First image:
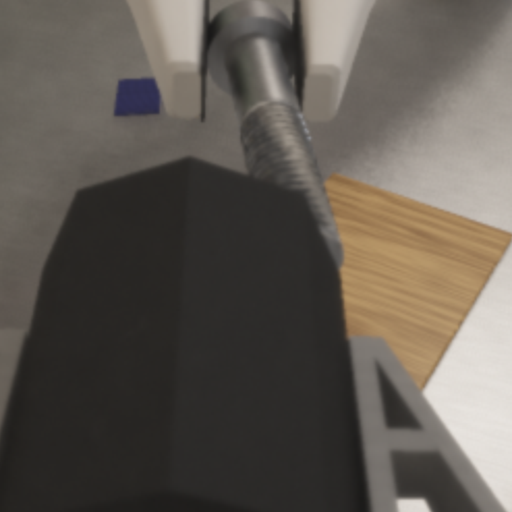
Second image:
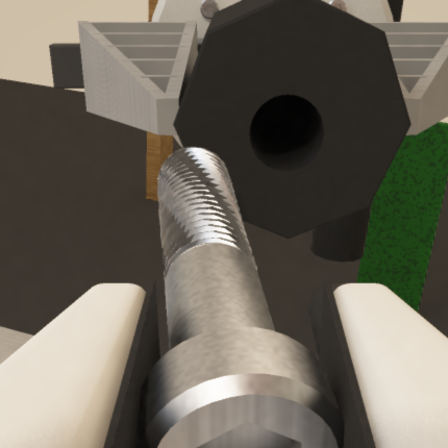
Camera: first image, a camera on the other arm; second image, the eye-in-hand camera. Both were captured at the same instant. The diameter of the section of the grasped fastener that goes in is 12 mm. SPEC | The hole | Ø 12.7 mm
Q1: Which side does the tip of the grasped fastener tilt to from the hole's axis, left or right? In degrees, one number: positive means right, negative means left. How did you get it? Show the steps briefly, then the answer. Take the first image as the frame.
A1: Tip at (306, 262)
50 mm back along its center line: (261, 89)
If it were straight, that would be at (293, 69)
The difference has a component of 31.9 px left
At about 5.33 px/mm, that's 31.9 / 5.33 = 6.0 mm
Its tail end leans asin(6.0 / 50) = 7° that way, so its tip points right
=> +7

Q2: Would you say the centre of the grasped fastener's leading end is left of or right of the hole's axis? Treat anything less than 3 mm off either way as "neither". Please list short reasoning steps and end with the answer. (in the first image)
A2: Tip at (306, 262), hole at (198, 275)
Gap along the axis ≈ 8.7 mm
Pushed straight in, it lands at (309, 306)
Its miss has a component of 110.7 px right
Scale that way ≈ 7.18 px/mm
Offset = 110.7 / 7.18 = 15.4 mm
=> right

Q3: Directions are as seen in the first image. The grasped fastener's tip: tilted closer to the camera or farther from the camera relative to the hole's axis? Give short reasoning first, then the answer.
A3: Tip at (306, 262)
50 mm back along its center line: (261, 89)
If it were straight, that would be at (293, 69)
The difference has a component of 18.0 px farther from the camera
At about 4.4 px/mm, that's 18.0 / 4.4 = 4.1 mm
Its tail end leans asin(4.1 / 50) = 5° that way, so its tip points closer to the camera
=> closer

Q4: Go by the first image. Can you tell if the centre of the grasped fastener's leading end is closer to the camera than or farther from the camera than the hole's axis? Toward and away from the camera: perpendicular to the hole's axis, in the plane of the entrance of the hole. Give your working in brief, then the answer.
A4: The first image: tip at (306, 262), hole at (198, 275)
The second image: tip at (193, 181), hole at (286, 133)
Let g be the gap along the axis, d the offset away from the first image's camera, and s the offset to the right in the first image
s ≈ 15.4 mm
In the first image it looks 2.8 mm out along the axis: 0.73 g - 0.69 d + 0.05 s = 2.8
In the second image it looks 2.7 mm out along the axis: 0.21 g + 0.92 d - 0.33 s = 2.7
Solving: g = 8.9 mm, d = 6.4 mm
=> farther
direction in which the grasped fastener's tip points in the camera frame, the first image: [0.10, 0.60, -0.79]
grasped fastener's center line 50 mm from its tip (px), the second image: (222, 342)
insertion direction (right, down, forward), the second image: [0.00, -0.50, 0.87]
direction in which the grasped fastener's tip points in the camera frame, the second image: [-0.12, -0.57, 0.82]
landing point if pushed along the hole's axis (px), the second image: (195, 167)
